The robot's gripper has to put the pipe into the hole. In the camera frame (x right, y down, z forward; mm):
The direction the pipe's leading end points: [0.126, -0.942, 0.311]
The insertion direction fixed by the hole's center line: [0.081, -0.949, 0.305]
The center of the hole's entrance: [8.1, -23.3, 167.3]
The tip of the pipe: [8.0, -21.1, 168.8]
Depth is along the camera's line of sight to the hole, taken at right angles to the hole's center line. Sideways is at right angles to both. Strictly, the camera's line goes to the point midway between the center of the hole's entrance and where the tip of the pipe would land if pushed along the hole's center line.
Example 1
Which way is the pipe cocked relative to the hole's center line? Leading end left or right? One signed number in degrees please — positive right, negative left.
3

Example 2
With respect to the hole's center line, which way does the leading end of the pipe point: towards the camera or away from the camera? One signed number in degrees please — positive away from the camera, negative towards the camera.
0

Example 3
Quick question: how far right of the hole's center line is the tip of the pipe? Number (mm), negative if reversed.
0.0
